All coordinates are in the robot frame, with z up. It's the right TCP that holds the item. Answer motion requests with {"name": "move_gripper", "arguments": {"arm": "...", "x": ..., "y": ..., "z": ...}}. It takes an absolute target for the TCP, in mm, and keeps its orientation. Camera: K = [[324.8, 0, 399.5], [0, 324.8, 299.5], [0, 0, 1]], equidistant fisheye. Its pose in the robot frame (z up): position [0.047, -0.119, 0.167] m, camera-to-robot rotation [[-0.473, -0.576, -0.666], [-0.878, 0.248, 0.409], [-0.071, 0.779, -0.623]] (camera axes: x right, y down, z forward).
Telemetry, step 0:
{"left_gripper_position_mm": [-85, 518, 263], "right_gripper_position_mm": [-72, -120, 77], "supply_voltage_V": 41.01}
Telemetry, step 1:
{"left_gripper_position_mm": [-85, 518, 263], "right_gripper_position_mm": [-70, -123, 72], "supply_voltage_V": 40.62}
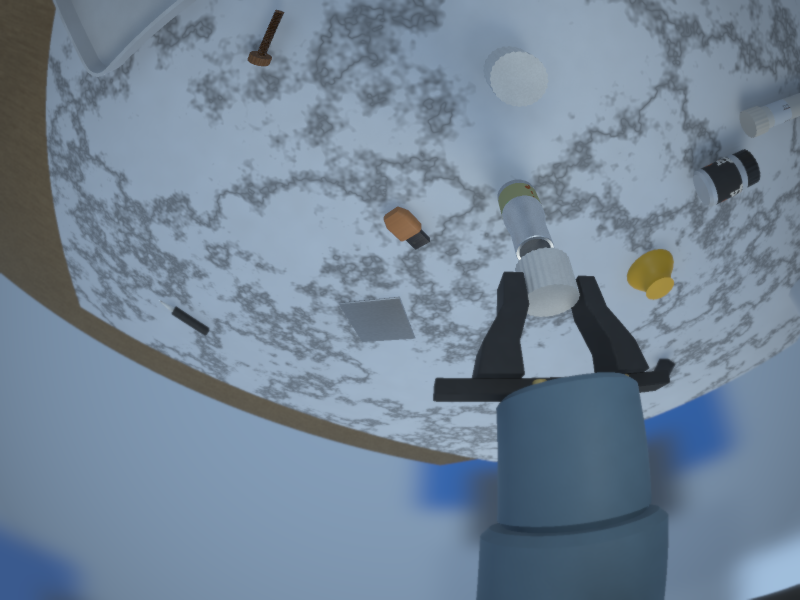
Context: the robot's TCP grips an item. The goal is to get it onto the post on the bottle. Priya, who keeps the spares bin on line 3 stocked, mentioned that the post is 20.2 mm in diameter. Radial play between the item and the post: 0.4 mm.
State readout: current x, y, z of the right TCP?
[-70, -123, 72]
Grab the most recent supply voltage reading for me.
40.62 V
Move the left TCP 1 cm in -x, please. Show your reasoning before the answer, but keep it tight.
Now at [-85, 518, 263]
Move by [-10, 0, 0]
x: -85 - 10 = -95
y: 518 + 0 = 518
z: 263 + 0 = 263
Answer: {"name": "move_gripper", "arguments": {"arm": "left", "x": -95, "y": 518, "z": 263}}
